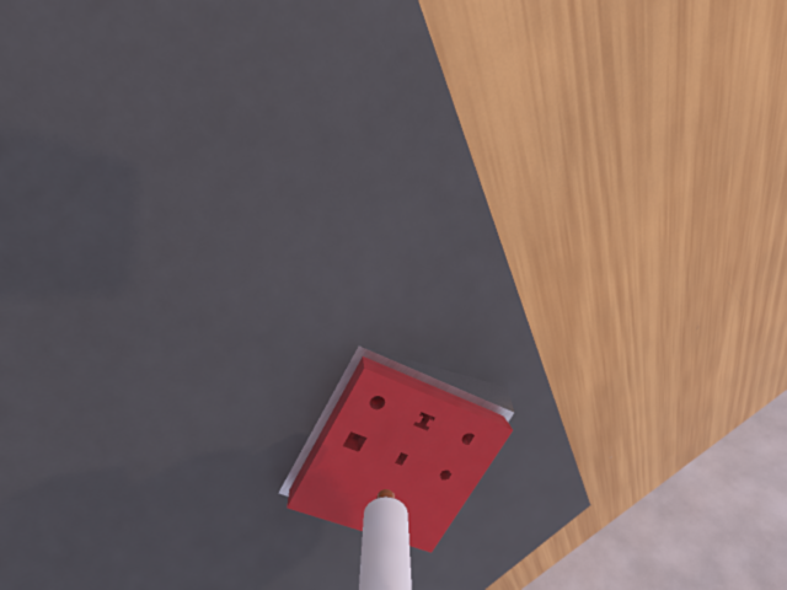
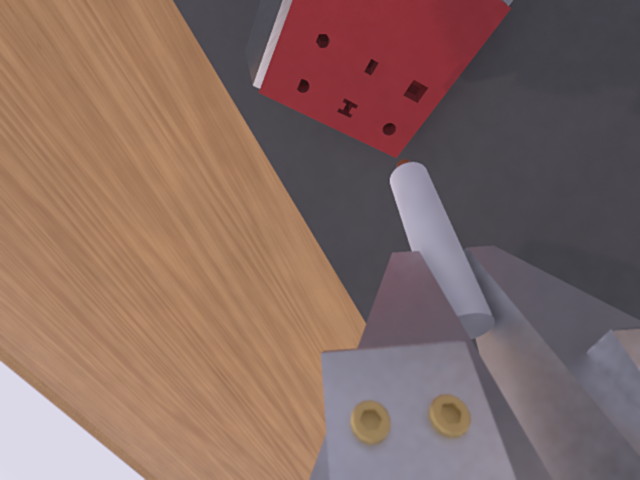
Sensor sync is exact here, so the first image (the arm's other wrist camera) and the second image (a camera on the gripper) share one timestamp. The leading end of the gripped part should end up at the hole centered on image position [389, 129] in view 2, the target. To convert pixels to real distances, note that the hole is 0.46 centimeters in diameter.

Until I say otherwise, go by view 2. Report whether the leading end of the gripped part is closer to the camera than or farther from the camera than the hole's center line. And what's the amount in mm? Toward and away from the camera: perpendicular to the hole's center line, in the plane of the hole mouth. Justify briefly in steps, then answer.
View 2: leading end at [403, 165], hole at [389, 129]
View 1: leading end at [385, 496], hole at [377, 402]
Let g be the gap along the axis, d the offset away from view 2's camera, and s the offset to the right in view 2
s ≈ 2.5 mm
In view 2 it looks 9.9 mm out along the axis: 0.51 g + 0.86 d - 0.02 s = 9.9
In view 1 it looks 21.2 mm out along the axis: 0.53 g - 0.84 d + 0.08 s = 21.2
Solving: g = 29.9 mm, d = -6.1 mm
=> Closer, 6.1 mm
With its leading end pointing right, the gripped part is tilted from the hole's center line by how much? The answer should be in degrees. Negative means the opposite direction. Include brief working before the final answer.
Leading end at [403, 165]
30 mm back along its center line: [435, 247]
If it were straight, that would be at [417, 248]
The difference has a component of 17.4 px right
At about 4.9 px/mm, that's 17.4 / 4.9 = 3.6 mm
Its tail end leans asin(3.6 / 30) = 7° that way, so its leading end points left
=> -7
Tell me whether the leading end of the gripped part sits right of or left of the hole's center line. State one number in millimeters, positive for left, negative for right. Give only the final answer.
-2.5
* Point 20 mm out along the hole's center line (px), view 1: [385, 445]
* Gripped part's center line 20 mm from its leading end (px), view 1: [385, 573]
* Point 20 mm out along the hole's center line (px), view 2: [394, 163]
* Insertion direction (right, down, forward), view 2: [0.06, -0.73, 0.68]
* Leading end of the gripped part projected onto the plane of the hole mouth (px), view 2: [394, 111]
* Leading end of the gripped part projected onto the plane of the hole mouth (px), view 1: [374, 421]
